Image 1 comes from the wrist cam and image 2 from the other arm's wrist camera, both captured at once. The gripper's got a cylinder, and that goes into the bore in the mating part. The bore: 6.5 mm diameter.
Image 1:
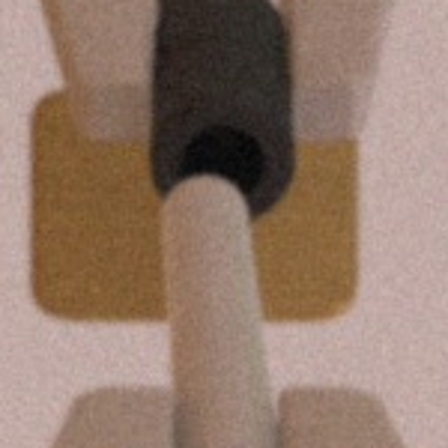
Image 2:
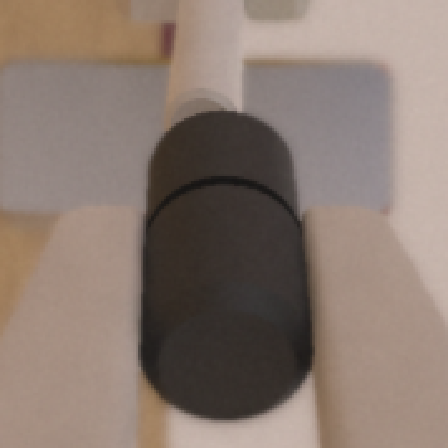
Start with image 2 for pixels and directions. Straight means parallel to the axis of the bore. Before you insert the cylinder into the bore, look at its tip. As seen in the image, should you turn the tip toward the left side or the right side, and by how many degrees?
The right side, 2.1 degrees

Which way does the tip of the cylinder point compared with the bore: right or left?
Left

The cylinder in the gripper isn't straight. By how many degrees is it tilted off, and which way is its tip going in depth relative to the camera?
3.2°, tip toward the camera

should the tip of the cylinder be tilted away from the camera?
yes

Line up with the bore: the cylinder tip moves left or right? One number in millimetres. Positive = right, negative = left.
1

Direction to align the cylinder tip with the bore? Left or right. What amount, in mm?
1 mm right
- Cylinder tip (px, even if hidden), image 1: (204, 212)
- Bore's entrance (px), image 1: (222, 164)
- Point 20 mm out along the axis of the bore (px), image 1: (226, 306)
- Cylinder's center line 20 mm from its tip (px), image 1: (217, 351)
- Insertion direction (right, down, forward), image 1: [0.00, -0.60, 0.80]
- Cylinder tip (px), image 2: (201, 126)
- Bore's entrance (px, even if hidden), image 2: (221, 173)
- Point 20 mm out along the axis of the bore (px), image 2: (217, 55)
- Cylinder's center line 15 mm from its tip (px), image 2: (207, 53)
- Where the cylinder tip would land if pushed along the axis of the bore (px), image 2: (202, 170)
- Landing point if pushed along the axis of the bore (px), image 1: (203, 166)
